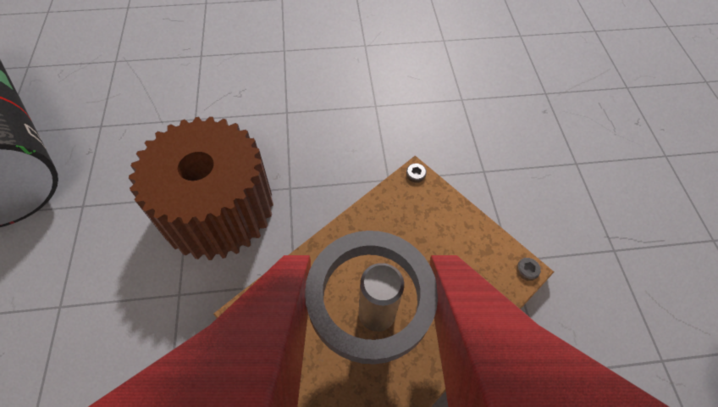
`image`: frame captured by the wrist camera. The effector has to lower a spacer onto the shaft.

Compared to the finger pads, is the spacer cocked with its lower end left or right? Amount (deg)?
left, 1°
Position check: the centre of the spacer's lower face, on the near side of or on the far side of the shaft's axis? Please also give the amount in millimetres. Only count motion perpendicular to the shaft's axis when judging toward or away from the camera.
near side, 4 mm
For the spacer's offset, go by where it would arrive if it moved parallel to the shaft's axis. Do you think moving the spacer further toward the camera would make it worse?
Yes
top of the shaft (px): (382, 282)
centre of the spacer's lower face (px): (370, 298)
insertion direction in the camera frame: [-0.02, 0.51, 0.86]
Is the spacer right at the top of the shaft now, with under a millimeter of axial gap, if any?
yes
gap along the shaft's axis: 0 mm
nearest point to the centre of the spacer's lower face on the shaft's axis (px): (382, 282)
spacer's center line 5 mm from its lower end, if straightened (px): (371, 290)
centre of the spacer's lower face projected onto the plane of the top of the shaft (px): (370, 298)
